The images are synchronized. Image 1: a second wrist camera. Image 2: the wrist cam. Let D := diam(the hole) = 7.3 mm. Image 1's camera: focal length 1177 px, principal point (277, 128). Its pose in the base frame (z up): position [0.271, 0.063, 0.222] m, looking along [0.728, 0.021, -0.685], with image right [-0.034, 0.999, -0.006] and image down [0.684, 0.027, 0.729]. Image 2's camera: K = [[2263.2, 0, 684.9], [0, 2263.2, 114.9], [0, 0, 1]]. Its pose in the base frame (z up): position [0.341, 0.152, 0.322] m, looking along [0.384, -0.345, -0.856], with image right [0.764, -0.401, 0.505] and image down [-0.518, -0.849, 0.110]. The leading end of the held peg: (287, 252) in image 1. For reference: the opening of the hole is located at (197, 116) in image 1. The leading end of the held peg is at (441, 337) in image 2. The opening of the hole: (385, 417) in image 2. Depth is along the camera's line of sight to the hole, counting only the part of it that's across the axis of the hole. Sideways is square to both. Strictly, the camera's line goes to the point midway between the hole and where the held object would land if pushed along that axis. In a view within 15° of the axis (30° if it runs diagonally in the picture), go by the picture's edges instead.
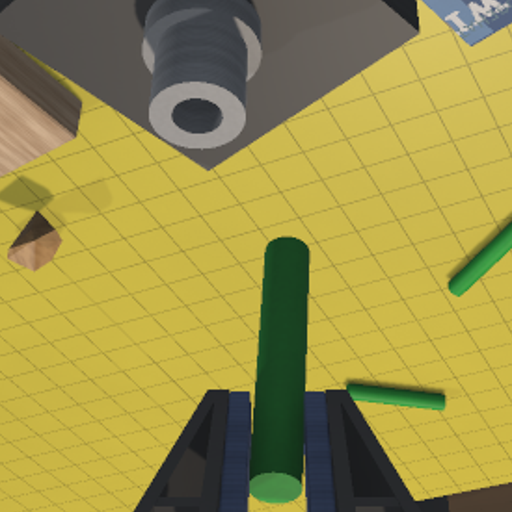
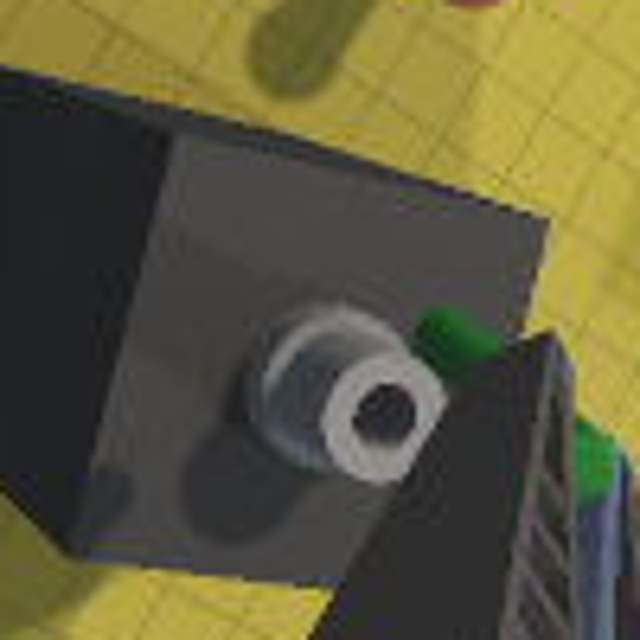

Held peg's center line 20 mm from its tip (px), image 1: (281, 372)
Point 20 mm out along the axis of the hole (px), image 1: (189, 226)
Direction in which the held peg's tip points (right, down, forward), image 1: [0.04, -0.64, 0.77]
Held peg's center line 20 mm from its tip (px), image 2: (516, 404)
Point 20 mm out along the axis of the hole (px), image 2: (465, 464)
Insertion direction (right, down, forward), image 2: [-0.50, -0.11, 0.86]
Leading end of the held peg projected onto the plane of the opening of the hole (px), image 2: (357, 298)
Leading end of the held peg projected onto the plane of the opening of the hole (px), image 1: (287, 135)
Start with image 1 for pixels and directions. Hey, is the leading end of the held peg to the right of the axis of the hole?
Yes
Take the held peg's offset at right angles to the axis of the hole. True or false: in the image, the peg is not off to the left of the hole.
True
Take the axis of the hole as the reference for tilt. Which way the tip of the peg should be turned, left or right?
It should be turned to the left.
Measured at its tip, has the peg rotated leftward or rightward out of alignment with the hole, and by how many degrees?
Rightward, 2°
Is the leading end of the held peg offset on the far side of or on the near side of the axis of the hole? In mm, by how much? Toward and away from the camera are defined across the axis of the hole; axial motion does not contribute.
Far side, 3.4 mm
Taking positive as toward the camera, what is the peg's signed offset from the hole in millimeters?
-3.4 mm
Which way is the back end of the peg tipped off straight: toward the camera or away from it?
The back end is tipped toward the camera.
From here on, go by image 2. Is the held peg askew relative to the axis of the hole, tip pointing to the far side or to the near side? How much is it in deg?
Far side, 1°
